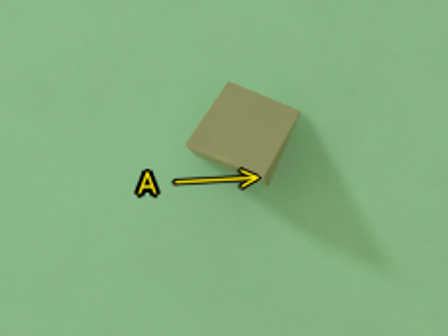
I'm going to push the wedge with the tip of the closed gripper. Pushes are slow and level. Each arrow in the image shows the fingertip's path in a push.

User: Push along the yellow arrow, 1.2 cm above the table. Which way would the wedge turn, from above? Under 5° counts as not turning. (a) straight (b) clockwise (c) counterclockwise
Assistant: c
